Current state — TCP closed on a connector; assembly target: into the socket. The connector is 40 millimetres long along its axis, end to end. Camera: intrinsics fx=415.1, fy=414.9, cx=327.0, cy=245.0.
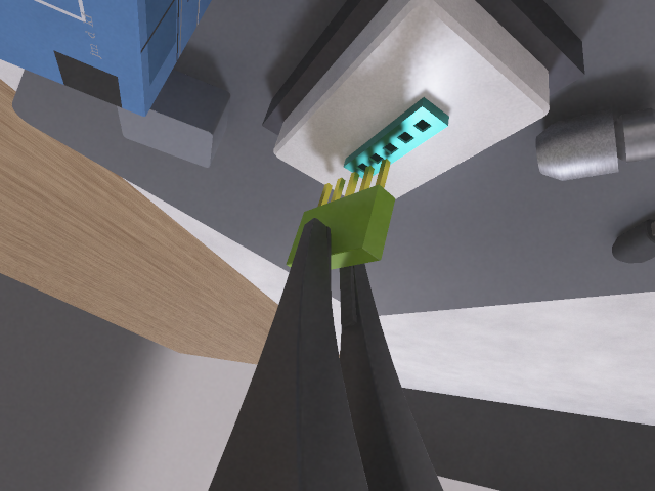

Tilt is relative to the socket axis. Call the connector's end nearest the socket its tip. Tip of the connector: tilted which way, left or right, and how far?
2.7° to the right

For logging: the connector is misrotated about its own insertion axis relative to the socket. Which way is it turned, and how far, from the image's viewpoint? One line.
clockwise 10.1 degrees

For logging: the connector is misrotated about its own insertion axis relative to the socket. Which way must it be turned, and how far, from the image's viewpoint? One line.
counterclockwise 10.1 degrees

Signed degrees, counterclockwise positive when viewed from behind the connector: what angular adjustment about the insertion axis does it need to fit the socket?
+10.1

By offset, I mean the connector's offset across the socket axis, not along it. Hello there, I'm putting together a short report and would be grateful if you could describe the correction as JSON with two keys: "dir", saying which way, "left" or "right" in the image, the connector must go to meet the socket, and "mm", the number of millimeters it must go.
{"dir": "right", "mm": 10.7}

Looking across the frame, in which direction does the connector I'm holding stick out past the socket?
To the left.

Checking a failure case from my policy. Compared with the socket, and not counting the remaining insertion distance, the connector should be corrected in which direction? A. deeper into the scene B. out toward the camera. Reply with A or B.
B

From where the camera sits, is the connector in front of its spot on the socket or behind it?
behind
